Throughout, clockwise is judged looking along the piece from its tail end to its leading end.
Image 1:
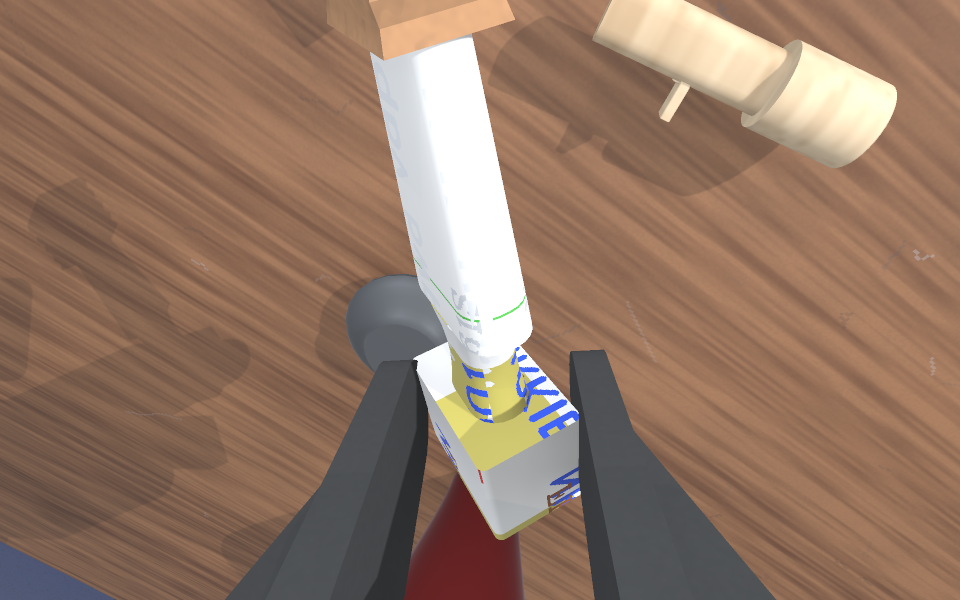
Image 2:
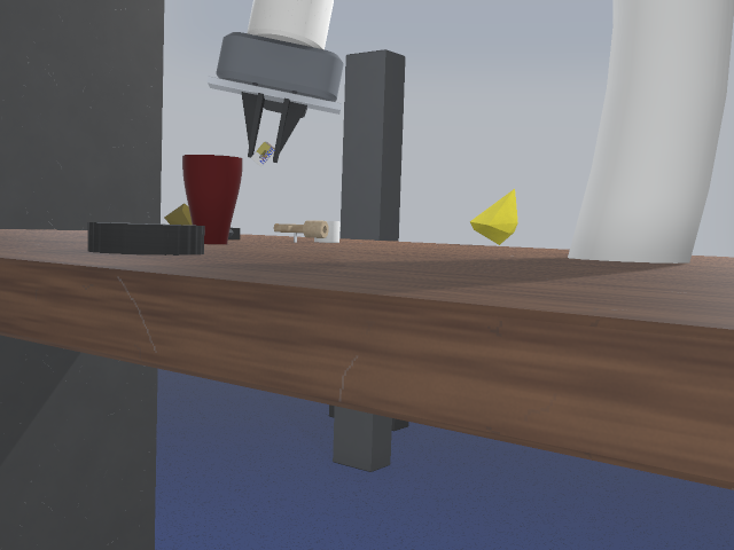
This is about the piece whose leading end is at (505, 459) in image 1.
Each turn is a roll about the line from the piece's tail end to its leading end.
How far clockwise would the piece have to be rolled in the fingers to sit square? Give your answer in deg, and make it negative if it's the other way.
29.1

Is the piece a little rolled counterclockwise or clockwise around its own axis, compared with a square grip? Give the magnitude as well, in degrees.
counterclockwise, 29.1 deg
